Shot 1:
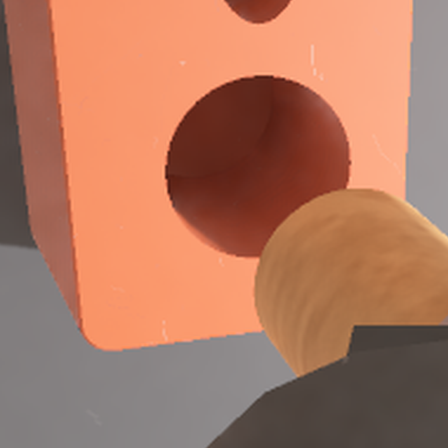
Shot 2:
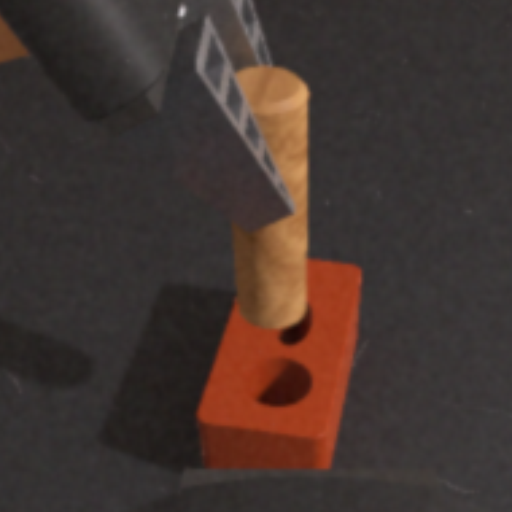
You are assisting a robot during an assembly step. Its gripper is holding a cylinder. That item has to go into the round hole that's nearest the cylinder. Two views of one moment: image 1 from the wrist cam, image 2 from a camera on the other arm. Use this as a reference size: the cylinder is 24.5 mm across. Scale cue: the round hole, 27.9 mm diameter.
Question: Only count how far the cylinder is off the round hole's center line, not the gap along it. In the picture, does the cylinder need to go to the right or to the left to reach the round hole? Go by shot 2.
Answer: It needs to go to the right.

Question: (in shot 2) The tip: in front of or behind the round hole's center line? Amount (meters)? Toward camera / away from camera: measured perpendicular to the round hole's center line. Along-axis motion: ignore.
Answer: 0.001 m in front

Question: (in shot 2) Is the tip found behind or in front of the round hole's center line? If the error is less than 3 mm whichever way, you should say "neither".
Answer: neither
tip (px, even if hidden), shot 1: (343, 275)
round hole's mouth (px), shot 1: (261, 169)
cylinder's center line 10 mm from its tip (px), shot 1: (374, 308)
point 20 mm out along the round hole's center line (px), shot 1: (308, 218)
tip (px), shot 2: (272, 310)
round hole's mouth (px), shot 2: (278, 381)
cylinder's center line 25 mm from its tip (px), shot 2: (270, 251)
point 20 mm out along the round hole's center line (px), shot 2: (276, 343)
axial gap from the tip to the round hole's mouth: 0.036 m
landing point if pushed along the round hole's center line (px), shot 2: (274, 383)
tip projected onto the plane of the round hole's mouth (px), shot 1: (253, 178)
